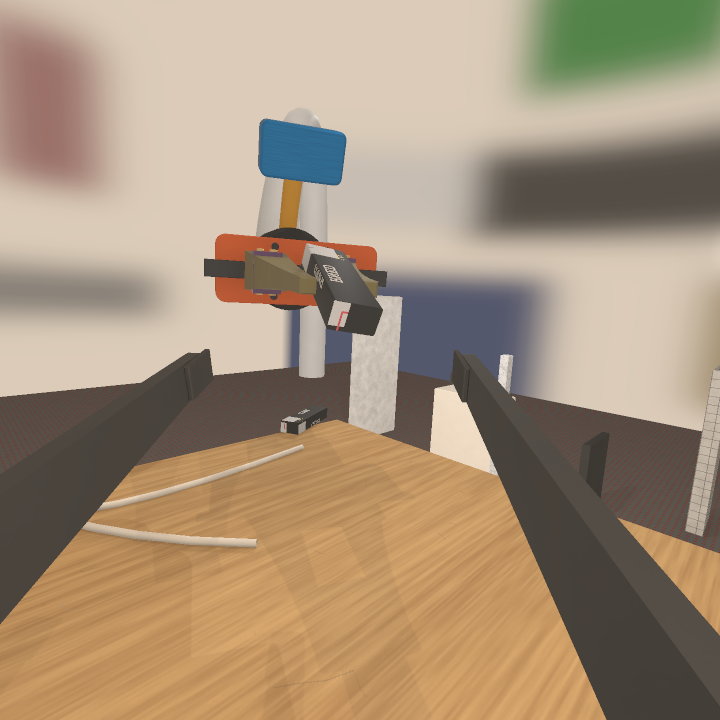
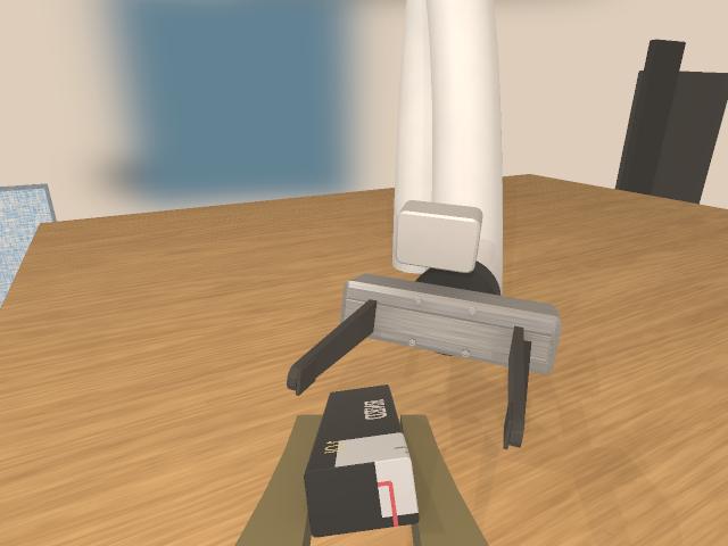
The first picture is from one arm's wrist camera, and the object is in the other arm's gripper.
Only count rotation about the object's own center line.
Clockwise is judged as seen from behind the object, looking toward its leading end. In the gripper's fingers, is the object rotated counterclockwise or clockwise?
Counterclockwise
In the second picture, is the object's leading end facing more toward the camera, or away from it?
Away
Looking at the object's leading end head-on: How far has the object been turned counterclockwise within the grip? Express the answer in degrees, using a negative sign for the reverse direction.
-8
